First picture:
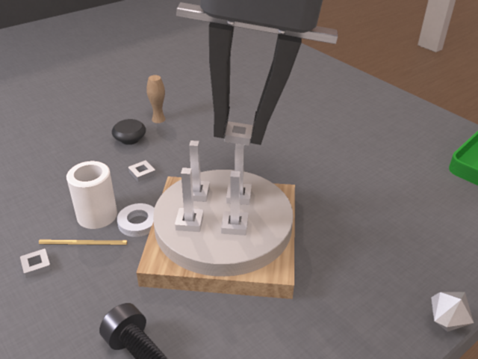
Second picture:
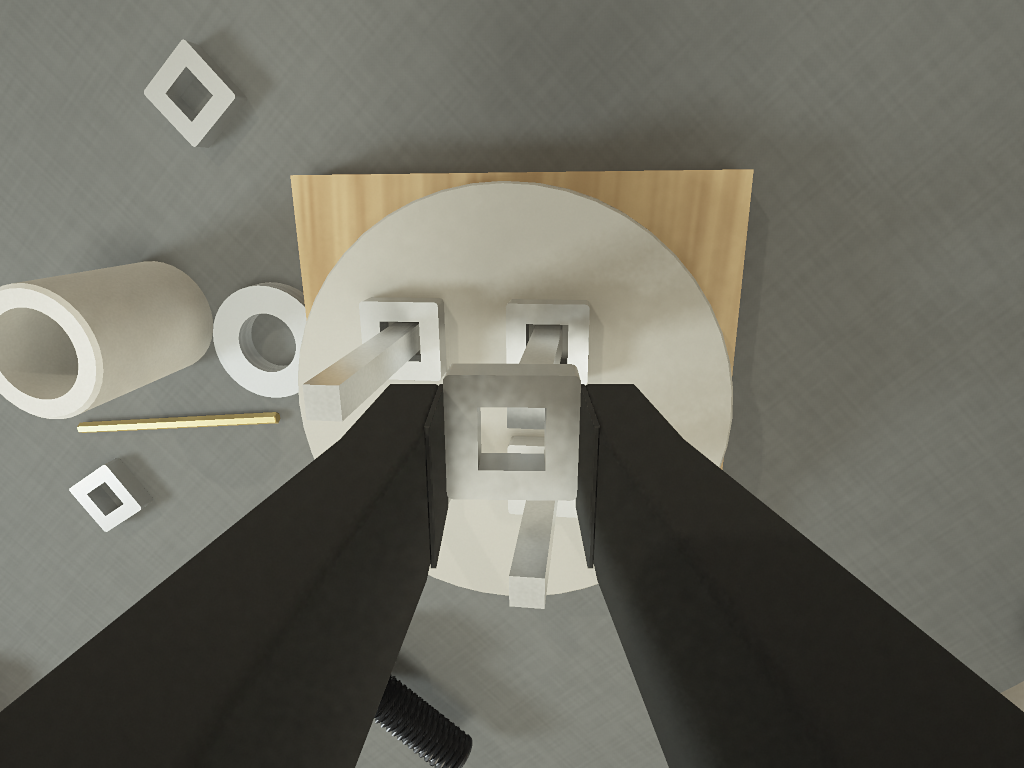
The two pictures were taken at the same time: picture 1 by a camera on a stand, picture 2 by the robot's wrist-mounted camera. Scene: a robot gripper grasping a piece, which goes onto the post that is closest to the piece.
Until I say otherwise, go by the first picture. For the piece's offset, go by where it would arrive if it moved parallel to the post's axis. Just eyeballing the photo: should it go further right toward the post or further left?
It should go further right.

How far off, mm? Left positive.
1.3 mm

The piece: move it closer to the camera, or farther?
Closer

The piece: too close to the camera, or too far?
Too far

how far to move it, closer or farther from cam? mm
closer, 0.8 mm

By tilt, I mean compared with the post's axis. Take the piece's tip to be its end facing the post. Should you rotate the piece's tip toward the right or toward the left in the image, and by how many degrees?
Toward the right, 6°
